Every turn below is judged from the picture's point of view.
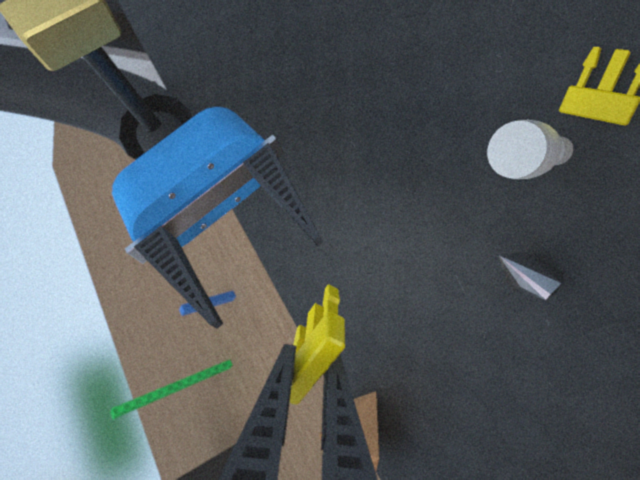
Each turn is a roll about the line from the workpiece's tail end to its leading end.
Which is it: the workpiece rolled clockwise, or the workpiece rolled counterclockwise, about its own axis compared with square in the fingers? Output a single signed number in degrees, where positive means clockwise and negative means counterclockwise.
+23
